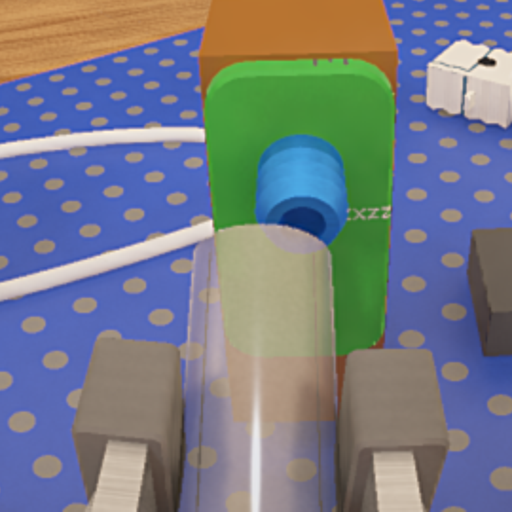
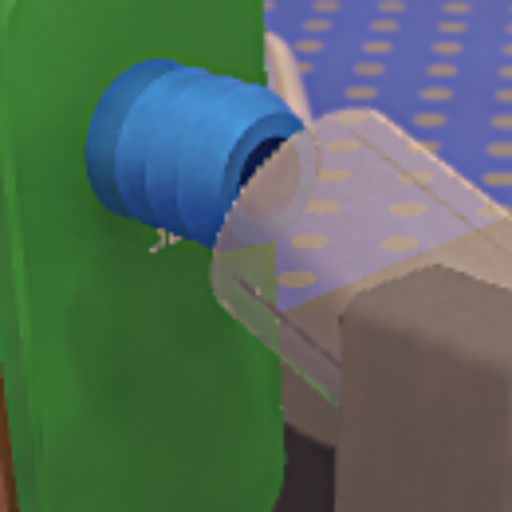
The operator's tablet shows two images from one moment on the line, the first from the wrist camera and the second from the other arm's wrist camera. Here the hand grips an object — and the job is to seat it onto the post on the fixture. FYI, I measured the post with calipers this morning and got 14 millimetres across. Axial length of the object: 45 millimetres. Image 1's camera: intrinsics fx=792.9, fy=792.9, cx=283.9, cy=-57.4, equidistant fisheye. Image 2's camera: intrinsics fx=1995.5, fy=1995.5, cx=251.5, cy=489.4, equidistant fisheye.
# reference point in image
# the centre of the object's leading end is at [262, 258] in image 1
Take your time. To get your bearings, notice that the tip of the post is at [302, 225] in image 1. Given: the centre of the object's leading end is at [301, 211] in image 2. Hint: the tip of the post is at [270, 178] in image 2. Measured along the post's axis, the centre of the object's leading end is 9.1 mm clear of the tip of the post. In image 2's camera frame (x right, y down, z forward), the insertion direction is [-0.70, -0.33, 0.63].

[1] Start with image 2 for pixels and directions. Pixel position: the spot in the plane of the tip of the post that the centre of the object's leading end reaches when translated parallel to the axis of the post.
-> [218, 183]

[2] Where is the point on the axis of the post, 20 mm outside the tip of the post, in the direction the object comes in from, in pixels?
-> [460, 242]

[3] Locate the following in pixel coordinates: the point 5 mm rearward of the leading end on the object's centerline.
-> [347, 248]

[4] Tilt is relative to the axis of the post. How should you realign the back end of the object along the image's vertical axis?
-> Tilt it up

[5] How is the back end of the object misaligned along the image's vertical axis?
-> Tilted down

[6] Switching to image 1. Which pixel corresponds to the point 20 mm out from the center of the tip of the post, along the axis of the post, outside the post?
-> [304, 319]

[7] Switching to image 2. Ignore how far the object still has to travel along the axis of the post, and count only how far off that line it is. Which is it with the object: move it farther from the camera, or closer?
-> Move it farther from the camera, 5.5 mm.

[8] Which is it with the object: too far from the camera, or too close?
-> Too close to the camera, 5.5 mm.

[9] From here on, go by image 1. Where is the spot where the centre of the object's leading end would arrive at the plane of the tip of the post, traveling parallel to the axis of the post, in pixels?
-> [263, 219]

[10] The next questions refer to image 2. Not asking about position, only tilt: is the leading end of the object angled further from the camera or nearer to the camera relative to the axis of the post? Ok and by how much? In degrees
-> Nearer, 11°

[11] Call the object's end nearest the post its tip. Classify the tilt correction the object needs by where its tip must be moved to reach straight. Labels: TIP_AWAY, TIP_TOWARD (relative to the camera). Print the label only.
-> TIP_AWAY

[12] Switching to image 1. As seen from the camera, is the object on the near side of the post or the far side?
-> near

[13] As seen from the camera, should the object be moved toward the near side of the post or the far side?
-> far
